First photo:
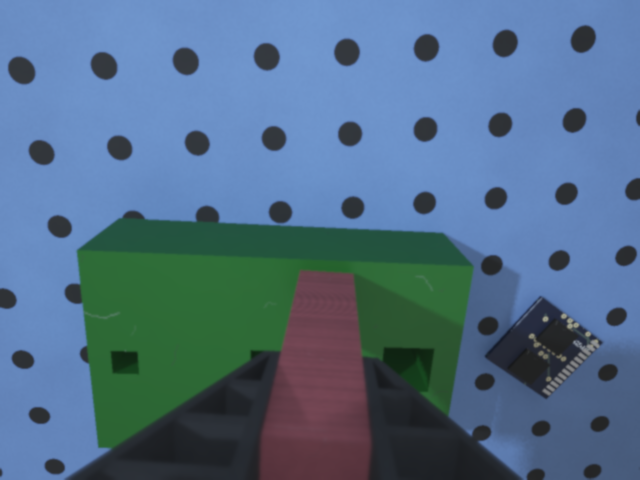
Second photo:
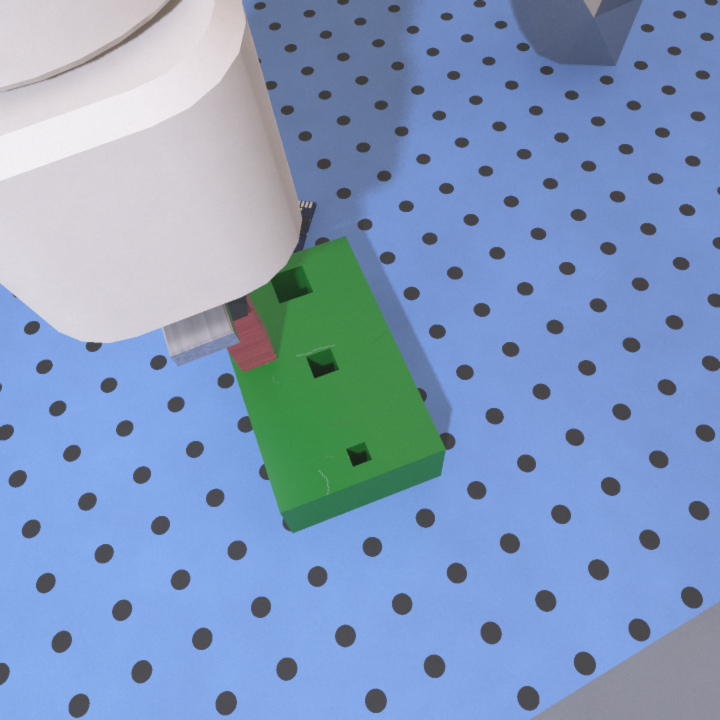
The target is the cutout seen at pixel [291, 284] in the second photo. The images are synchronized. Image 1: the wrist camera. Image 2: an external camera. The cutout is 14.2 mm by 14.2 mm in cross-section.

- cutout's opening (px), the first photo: [406, 370]
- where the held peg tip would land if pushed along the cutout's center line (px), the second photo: [255, 351]

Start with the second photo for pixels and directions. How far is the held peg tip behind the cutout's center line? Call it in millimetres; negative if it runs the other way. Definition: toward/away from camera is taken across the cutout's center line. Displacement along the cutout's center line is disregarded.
-25.2

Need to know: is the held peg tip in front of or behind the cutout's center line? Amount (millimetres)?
25.2 mm in front
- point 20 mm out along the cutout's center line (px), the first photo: [423, 416]
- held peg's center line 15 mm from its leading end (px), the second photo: [245, 333]
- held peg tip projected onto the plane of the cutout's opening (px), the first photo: [325, 294]
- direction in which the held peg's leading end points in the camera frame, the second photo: [0.09, 0.38, 0.92]
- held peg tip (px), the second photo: [254, 350]
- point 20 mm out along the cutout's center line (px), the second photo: [283, 253]
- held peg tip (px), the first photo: [325, 296]

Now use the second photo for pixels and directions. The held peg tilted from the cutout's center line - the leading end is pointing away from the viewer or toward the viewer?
away

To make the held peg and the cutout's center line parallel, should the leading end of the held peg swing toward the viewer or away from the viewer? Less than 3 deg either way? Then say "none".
toward
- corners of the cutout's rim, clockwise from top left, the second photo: [269, 276], [302, 265], [313, 292], [279, 303]
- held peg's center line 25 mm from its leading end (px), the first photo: [322, 339]

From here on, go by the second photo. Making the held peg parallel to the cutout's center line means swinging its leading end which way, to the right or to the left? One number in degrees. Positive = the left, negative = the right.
3

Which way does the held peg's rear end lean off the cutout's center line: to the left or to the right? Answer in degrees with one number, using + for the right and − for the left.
-3

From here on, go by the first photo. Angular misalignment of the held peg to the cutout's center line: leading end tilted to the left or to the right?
right

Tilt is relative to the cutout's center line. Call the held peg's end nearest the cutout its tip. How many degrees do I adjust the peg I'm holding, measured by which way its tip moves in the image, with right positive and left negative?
-3°

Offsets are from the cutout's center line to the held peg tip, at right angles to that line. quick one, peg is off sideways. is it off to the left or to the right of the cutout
to the left

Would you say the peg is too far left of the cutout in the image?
Yes
